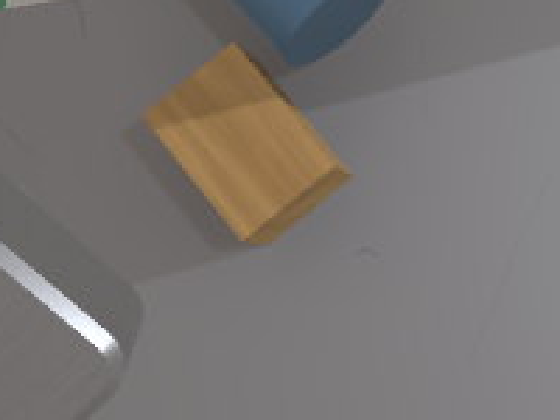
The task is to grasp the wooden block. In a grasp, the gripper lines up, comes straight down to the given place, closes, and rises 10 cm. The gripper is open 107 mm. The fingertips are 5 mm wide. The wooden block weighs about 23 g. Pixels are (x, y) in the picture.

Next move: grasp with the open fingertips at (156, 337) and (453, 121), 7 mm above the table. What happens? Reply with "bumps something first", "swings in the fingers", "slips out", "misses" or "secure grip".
misses
